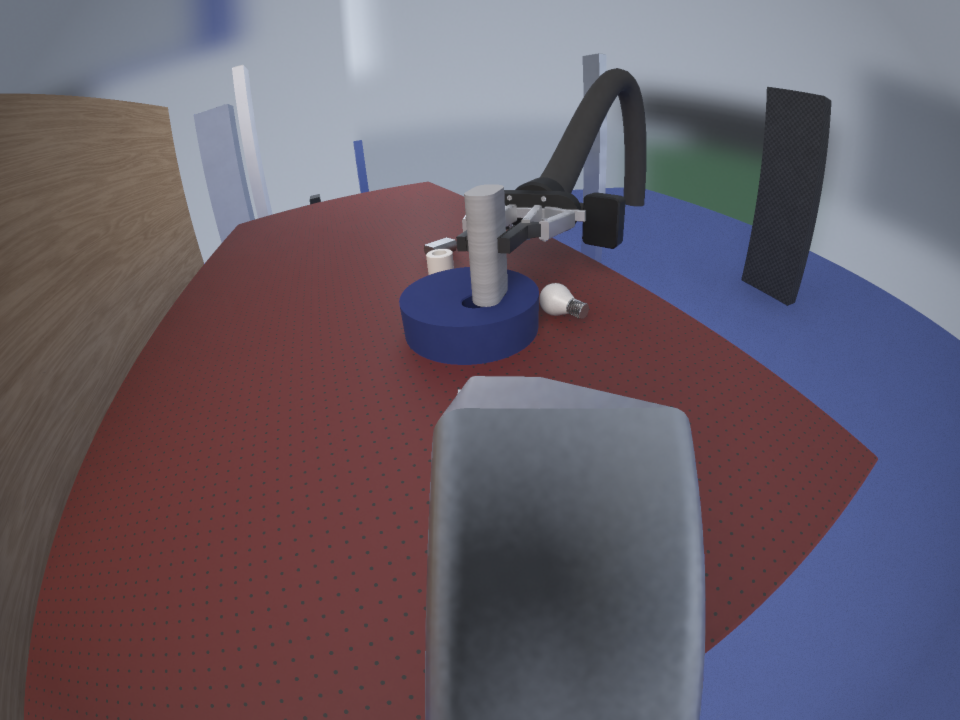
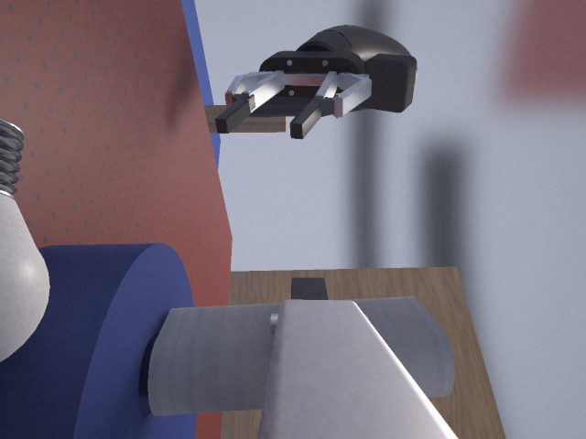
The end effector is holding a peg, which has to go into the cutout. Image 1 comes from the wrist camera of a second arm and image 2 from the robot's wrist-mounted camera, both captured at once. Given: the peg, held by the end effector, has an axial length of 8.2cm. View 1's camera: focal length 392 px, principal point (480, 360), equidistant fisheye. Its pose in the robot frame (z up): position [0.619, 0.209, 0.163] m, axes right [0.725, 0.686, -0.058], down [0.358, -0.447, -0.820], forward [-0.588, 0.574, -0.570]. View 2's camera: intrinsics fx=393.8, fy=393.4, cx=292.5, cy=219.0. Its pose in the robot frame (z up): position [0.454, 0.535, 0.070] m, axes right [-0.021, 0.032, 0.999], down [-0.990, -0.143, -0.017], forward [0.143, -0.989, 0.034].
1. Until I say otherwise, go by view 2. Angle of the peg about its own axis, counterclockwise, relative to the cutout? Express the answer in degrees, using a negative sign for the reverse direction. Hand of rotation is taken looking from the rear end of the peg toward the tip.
23
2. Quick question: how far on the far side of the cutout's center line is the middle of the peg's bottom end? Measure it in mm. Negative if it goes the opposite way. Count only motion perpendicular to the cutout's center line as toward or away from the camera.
-4.0
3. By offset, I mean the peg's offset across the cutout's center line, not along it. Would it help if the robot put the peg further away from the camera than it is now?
Yes
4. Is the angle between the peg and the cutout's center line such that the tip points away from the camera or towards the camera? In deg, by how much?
Towards, 1 degree
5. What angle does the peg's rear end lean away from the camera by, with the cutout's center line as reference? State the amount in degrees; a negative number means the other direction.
1
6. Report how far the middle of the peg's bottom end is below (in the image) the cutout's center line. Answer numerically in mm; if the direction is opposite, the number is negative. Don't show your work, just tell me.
-3.7
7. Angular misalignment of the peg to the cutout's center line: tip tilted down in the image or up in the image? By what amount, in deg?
Down, 2 degrees
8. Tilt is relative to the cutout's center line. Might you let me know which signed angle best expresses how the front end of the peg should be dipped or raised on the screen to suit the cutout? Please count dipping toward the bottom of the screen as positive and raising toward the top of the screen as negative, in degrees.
-2°
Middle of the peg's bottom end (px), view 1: (490, 294)
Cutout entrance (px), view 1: (483, 297)
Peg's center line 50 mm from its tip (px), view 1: (487, 233)
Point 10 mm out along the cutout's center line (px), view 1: (482, 285)
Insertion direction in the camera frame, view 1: [0.06, 0.82, 0.57]
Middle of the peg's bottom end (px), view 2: (166, 356)
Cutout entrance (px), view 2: (161, 369)
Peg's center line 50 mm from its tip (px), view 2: (327, 347)
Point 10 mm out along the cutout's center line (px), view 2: (193, 368)
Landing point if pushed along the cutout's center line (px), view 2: (159, 356)
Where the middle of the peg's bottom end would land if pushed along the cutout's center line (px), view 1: (490, 297)
